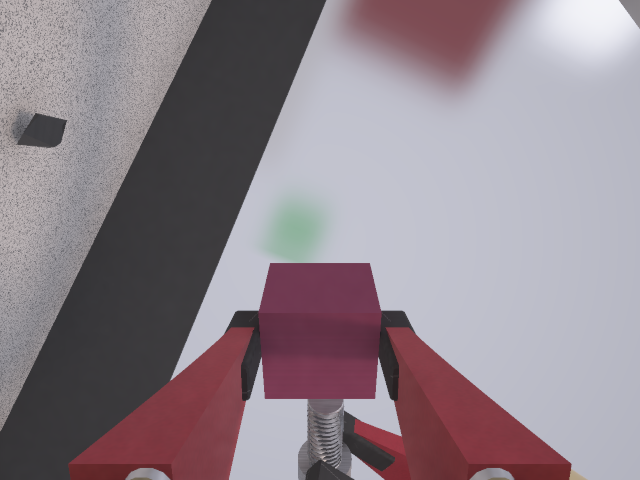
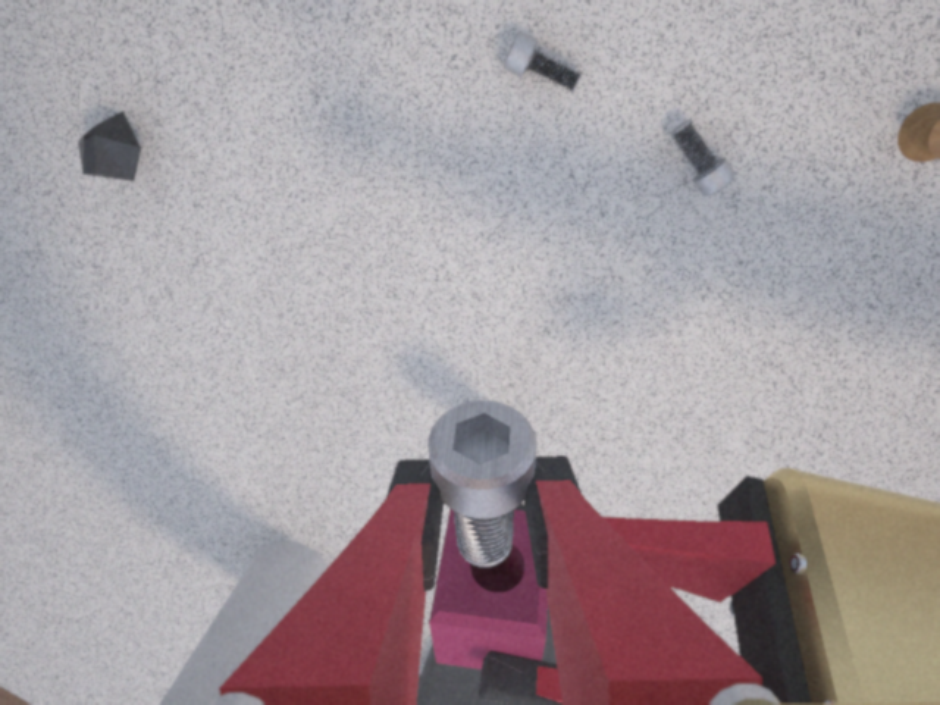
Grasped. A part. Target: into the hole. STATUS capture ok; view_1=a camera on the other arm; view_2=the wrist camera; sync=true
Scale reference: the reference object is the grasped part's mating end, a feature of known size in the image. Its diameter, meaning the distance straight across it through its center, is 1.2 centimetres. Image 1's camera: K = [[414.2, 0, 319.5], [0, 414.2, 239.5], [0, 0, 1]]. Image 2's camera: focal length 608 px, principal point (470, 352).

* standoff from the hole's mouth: 13 mm
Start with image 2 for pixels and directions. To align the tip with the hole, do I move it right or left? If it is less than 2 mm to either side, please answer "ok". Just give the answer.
right
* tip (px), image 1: (325, 399)
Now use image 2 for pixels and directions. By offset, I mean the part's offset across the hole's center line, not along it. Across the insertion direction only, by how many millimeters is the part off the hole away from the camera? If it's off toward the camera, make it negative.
-1 mm
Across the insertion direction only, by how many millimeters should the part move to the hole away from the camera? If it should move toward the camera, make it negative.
+1 mm
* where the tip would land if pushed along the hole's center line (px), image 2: (485, 567)
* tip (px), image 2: (484, 541)
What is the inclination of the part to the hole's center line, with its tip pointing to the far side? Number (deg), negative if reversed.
0
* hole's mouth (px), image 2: (497, 565)
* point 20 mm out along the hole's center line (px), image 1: (322, 422)
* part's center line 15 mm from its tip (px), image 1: (325, 433)
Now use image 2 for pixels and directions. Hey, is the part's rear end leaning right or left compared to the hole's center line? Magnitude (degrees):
0 degrees
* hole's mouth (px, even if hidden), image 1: (322, 373)
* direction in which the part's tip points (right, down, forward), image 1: [0.01, -0.91, -0.42]
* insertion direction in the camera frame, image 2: [0.02, 0.69, 0.73]
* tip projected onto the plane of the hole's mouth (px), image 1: (326, 366)
